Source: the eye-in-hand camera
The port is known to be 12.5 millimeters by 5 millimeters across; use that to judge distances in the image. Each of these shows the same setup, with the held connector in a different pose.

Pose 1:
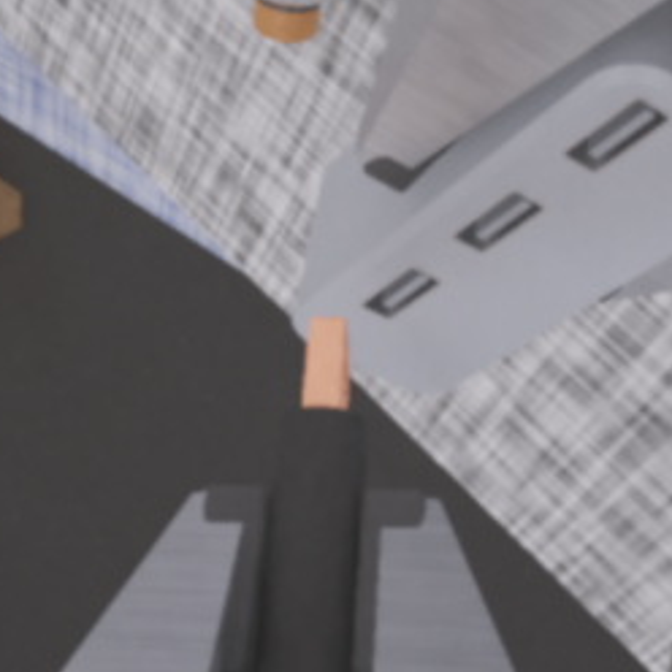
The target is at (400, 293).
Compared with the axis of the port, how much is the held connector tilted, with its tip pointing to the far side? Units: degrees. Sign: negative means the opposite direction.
-6
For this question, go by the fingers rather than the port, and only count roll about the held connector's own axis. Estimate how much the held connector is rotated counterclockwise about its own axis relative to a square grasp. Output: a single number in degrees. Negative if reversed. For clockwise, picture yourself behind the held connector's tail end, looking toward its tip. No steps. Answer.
0
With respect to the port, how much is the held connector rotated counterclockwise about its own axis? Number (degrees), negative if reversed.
36
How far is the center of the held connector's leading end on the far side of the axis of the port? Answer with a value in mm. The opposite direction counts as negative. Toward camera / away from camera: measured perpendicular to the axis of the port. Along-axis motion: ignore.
-4.6

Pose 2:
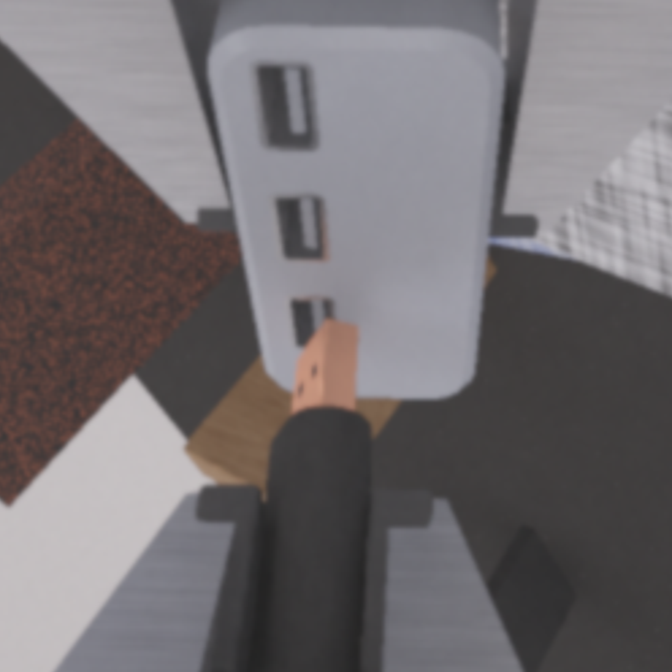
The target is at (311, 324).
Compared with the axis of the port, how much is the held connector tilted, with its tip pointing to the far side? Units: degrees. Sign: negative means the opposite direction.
0
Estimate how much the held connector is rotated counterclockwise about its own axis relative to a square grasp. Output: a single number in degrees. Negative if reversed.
-22
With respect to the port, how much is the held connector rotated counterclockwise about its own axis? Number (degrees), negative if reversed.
-22
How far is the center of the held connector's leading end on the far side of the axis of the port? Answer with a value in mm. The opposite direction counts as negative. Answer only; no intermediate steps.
0.0

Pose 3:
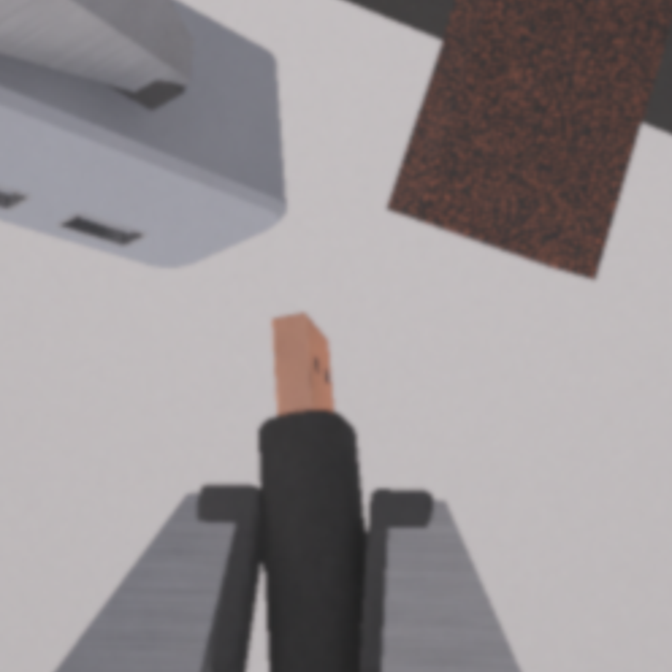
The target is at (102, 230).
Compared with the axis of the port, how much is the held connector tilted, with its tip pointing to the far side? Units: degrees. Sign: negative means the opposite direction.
0
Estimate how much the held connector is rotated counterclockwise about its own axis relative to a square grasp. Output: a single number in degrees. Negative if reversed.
10
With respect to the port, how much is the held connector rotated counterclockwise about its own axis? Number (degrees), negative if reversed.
-26
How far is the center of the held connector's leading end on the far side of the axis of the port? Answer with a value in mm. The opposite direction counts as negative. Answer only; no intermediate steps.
-22.3

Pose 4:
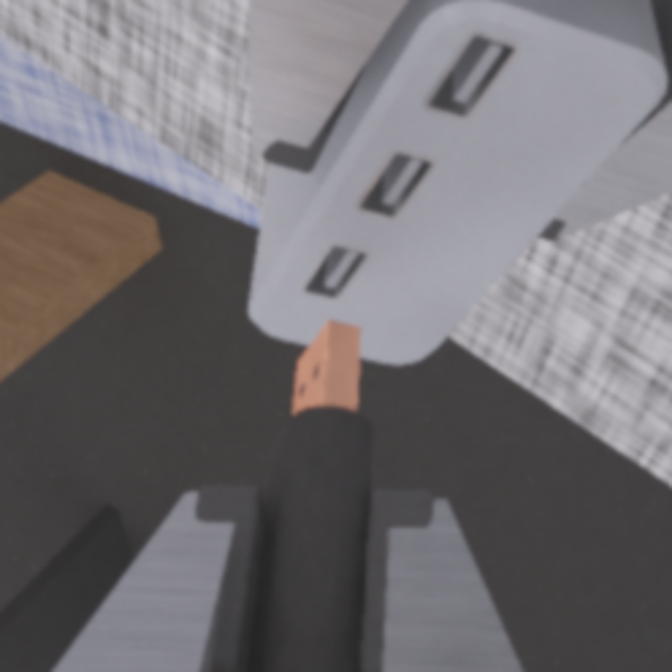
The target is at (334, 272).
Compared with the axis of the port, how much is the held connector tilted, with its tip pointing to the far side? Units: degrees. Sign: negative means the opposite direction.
1
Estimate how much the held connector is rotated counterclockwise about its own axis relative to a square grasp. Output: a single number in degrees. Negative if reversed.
-23
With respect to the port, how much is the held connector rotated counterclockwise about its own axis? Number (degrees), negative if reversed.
0
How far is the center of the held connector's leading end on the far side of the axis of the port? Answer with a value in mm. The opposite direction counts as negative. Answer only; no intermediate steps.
0.0

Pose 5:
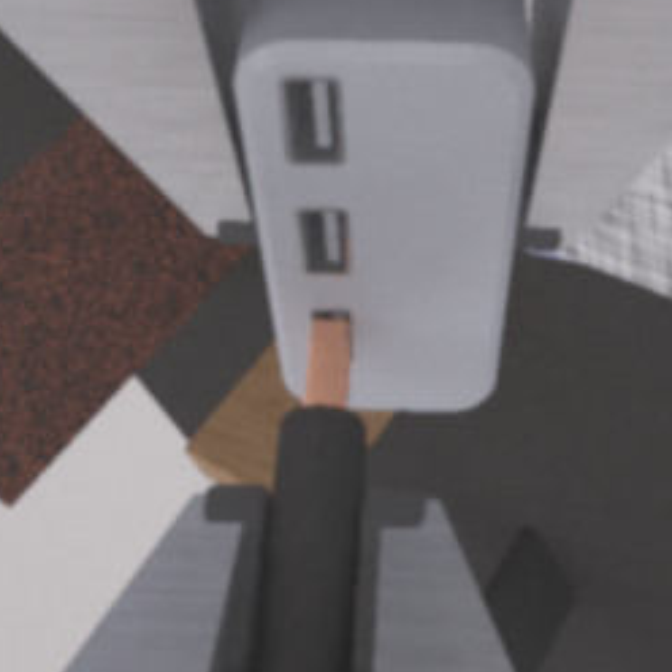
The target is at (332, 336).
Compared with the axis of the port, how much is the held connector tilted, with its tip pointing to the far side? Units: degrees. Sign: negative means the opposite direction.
0
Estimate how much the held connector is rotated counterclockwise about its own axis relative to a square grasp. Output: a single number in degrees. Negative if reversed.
0
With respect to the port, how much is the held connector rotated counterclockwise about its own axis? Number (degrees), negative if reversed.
0
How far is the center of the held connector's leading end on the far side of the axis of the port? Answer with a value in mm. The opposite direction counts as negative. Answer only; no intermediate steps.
0.0

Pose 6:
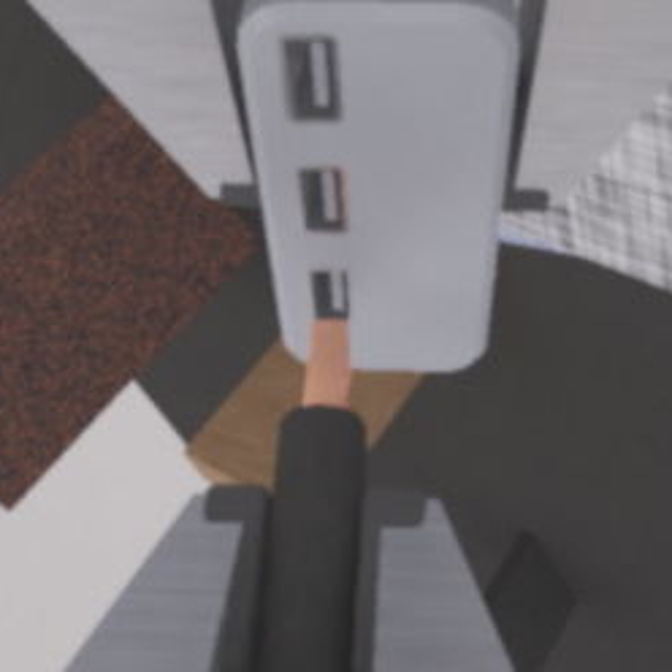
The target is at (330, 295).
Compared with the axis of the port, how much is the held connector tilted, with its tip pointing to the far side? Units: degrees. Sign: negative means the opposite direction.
0
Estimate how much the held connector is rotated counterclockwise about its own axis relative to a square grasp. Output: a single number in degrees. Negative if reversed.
0
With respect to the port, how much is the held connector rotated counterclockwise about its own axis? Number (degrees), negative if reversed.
0
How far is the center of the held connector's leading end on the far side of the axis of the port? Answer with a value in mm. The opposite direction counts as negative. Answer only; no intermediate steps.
-1.5

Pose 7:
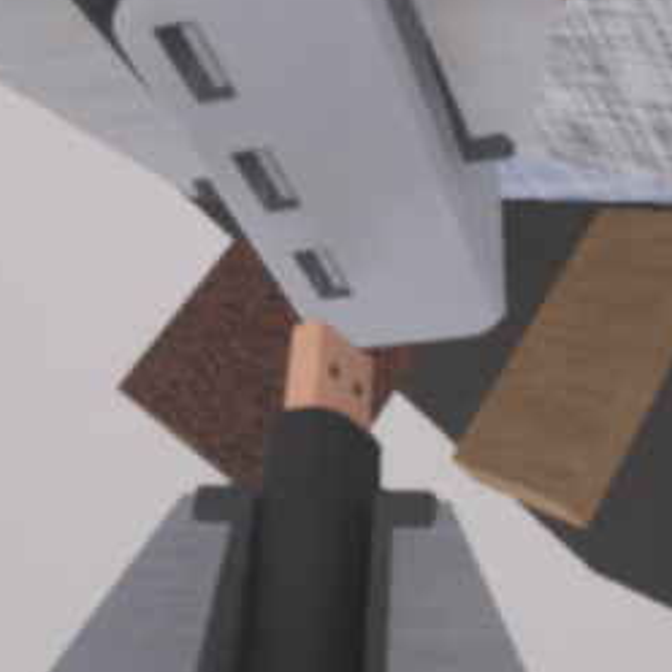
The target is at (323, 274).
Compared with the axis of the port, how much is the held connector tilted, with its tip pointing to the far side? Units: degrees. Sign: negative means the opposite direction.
0
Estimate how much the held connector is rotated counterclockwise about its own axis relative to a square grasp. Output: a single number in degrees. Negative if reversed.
31
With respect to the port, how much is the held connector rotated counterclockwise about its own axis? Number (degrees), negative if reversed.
15
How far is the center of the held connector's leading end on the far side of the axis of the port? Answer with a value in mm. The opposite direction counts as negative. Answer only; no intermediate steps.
0.2

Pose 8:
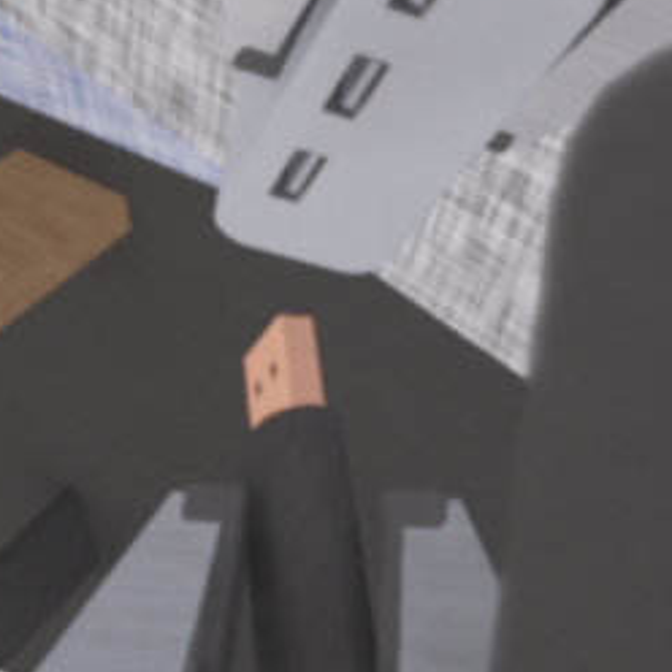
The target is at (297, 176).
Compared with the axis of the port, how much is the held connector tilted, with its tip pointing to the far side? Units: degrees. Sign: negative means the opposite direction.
-3
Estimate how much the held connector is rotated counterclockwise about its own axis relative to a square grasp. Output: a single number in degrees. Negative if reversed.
-27
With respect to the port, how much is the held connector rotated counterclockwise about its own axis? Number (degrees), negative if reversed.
-2
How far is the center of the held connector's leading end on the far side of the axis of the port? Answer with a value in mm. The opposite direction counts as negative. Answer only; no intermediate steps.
0.0
